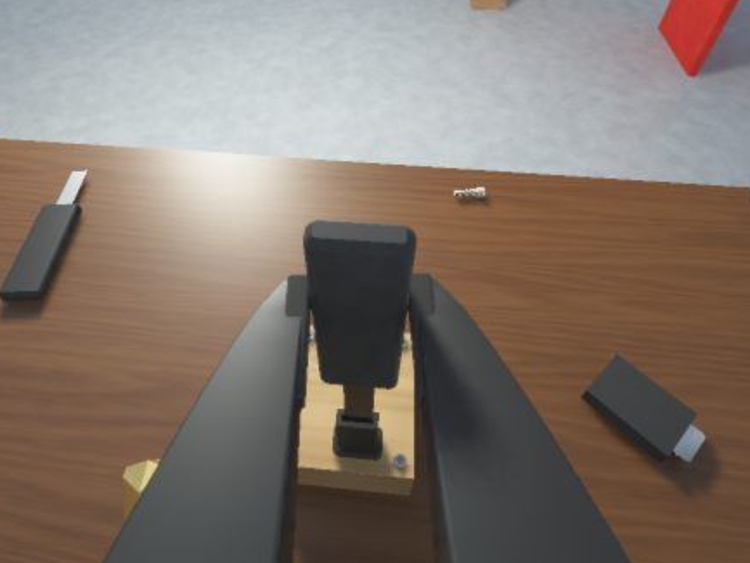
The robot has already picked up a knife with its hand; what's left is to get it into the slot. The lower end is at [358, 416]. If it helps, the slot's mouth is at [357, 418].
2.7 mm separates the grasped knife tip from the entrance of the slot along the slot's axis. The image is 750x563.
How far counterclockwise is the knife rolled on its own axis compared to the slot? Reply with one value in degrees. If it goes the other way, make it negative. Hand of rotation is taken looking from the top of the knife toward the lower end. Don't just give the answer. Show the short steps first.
Across its lower end, its midline runs from [344, 414] to [373, 417]
Matched to the slot, that would run from [344, 414] to [373, 417]
So it's rolled about 0°
=> 0

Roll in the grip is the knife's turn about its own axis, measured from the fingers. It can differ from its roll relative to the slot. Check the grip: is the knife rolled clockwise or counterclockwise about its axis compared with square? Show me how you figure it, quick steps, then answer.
Across its lower end, its midline runs from [344, 414] to [373, 417]
Square in the fingers, that would run from [344, 416] to [373, 416]
So it's rolled about 5° clockwise
=> clockwise

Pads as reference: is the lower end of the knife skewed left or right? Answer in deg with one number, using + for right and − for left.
-1

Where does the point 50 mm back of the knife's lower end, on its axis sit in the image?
[359, 349]

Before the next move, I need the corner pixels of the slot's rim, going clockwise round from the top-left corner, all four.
[341, 413], [373, 416], [373, 424], [341, 421]

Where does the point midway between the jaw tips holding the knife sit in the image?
[359, 281]

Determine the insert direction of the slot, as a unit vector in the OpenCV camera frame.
[0.03, 0.69, 0.72]

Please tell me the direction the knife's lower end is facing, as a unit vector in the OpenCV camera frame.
[0.02, 0.69, 0.72]

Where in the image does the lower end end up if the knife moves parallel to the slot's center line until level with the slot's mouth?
[359, 419]
